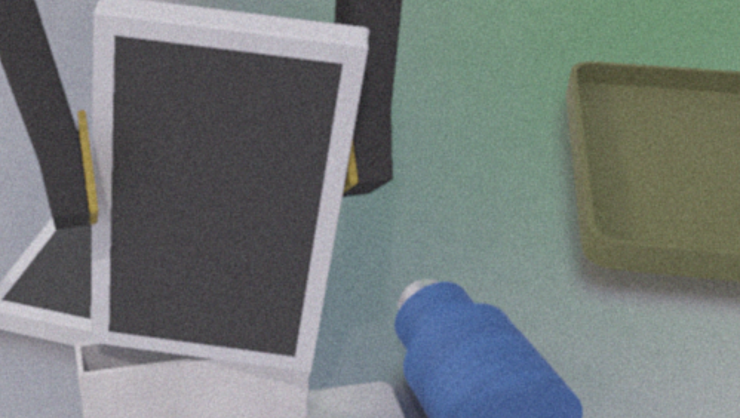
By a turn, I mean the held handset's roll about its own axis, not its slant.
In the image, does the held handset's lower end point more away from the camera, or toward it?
away

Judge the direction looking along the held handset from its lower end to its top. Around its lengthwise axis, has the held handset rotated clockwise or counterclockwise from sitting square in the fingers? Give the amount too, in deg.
17° counterclockwise
